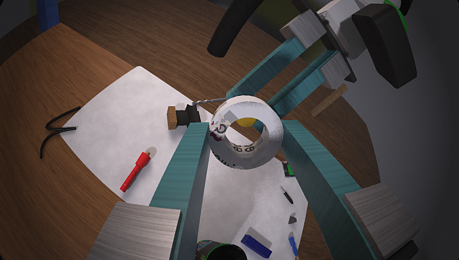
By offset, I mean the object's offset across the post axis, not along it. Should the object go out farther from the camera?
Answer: No
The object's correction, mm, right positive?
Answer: 4.6 mm
